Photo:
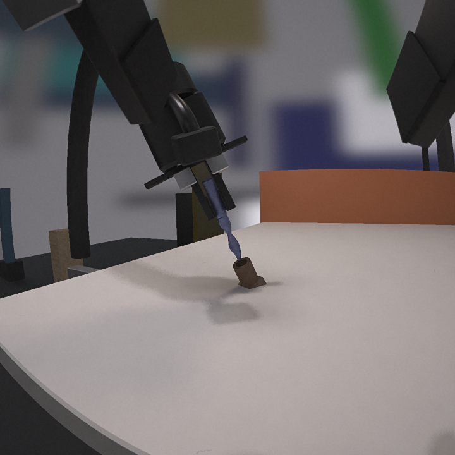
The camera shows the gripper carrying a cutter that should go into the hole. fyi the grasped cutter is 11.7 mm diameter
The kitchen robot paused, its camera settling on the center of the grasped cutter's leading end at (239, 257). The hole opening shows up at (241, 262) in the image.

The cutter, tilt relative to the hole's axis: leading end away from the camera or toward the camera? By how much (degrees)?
0°
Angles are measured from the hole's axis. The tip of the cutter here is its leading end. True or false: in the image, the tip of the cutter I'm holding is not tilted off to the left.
False
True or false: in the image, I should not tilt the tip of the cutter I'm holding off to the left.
True
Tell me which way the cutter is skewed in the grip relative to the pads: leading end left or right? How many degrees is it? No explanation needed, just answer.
Left, 3°
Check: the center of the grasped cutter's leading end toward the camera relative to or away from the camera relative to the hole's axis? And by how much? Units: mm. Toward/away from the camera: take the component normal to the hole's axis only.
Unclear from this view: somewhere between 1.0 mm away and 11.0 mm away. I'd look again from closer, or from another side.
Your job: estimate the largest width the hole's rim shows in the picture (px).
13 px
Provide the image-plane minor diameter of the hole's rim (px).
6 px
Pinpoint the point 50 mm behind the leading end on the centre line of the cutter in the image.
(222, 217)
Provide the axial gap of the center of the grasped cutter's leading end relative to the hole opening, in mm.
3.3 mm
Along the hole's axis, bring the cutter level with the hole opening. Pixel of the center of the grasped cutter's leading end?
(240, 260)
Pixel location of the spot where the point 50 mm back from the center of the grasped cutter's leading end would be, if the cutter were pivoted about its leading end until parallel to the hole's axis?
(220, 218)
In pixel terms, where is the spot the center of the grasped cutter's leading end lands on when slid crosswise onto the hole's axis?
(240, 260)
